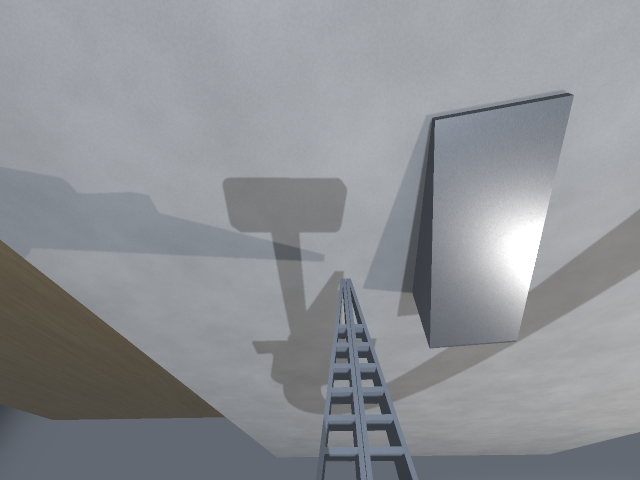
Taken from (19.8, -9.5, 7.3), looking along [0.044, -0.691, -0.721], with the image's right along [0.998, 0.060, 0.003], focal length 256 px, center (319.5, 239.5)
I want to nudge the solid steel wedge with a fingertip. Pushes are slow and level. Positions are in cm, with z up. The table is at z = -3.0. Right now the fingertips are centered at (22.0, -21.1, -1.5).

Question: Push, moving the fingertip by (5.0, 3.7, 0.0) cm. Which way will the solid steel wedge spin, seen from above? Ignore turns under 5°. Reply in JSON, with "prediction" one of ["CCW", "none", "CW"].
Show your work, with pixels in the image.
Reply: The push goes from (345, 281) to (461, 238).
In the image, it goes mostly right.
The center of mass is at (468, 264).
The push's line passes above the center of mass.
Pushing right, above the center of mass, turns it clockwise.
Answer: {"prediction": "CW"}
